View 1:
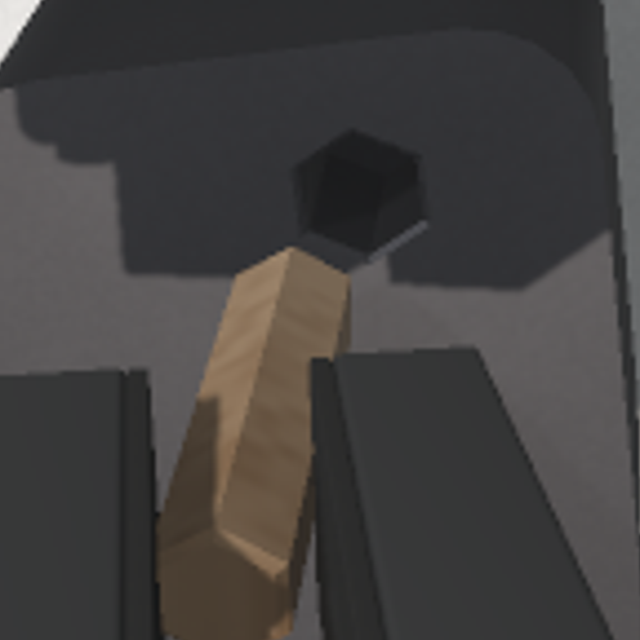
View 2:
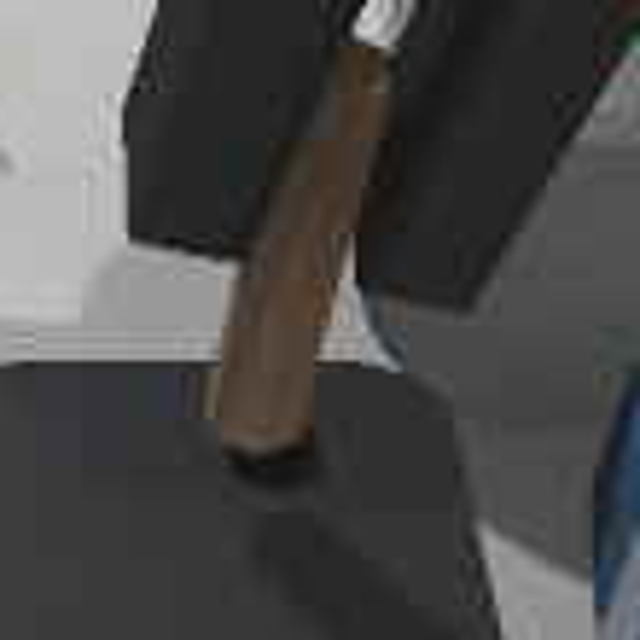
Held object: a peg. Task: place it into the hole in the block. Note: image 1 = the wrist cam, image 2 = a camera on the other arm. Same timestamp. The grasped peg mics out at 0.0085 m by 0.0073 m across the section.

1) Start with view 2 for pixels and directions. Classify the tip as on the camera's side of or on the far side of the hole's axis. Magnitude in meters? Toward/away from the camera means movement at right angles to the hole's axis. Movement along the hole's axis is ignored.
camera's side, 0.0051 m
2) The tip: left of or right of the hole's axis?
left
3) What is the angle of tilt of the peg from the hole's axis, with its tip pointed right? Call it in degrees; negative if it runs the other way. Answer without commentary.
0.0
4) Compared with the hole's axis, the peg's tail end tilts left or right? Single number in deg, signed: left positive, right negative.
0.0
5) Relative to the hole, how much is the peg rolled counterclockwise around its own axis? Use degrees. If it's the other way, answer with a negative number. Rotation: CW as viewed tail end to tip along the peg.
-6.1
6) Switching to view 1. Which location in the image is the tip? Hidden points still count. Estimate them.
(295, 302)
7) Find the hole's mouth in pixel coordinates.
(360, 197)
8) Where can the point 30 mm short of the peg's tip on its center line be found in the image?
(234, 538)
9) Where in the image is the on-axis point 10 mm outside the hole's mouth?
(346, 258)
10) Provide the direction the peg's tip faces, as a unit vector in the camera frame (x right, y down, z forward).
[0.23, -0.47, 0.85]
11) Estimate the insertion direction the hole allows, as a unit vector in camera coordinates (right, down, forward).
[0.23, -0.47, 0.85]
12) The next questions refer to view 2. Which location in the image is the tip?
(250, 423)
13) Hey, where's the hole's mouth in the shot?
(277, 452)
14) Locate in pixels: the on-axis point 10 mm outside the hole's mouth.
(300, 362)
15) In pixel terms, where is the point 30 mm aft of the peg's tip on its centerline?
(324, 129)
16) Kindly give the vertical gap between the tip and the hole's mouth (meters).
0.0071 m
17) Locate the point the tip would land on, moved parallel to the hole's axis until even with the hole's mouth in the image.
(234, 486)
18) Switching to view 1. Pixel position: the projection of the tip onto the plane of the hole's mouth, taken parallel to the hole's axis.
(306, 257)
